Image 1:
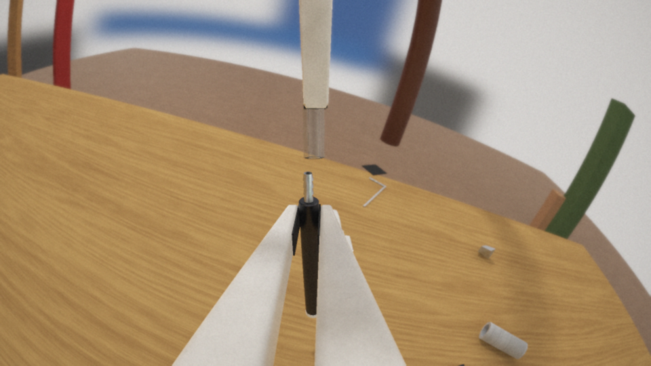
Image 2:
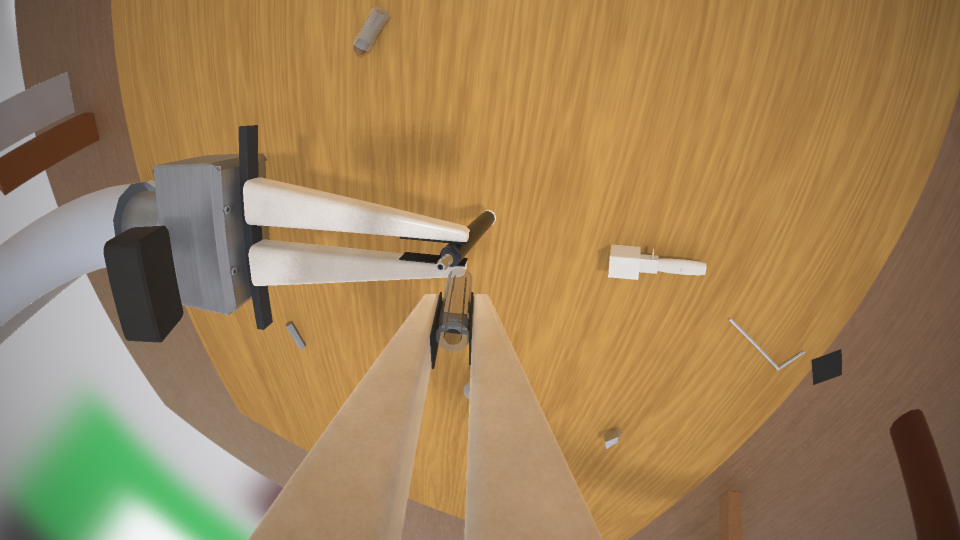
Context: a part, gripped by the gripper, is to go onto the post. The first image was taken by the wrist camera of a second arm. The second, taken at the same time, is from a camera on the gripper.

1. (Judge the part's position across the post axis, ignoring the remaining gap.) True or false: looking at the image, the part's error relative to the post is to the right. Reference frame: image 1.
True

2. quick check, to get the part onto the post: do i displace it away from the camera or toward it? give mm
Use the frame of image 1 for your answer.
toward the camera, 10 mm

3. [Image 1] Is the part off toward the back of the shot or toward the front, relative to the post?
Toward the back

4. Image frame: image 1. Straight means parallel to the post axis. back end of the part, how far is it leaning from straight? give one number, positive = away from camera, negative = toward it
+12.5°
